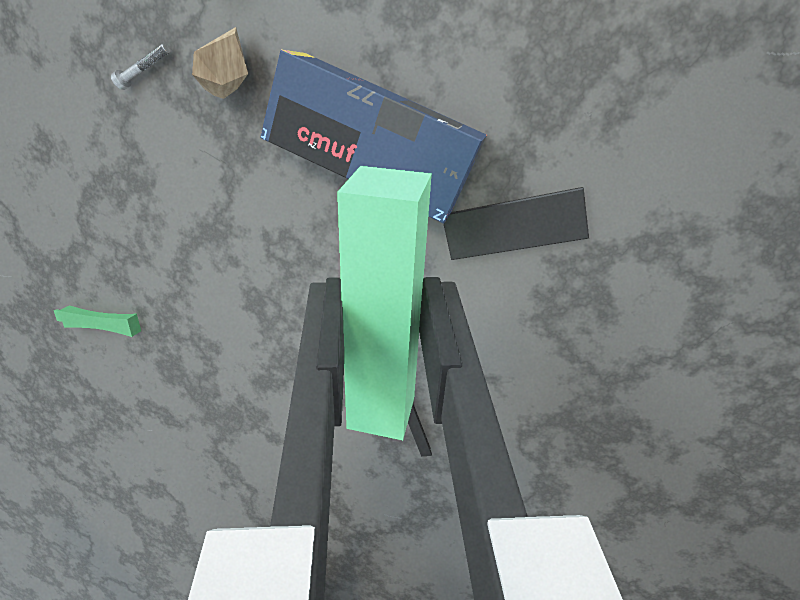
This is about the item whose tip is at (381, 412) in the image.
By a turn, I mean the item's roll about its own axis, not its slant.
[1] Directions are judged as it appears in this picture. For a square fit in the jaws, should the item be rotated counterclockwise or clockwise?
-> counterclockwise
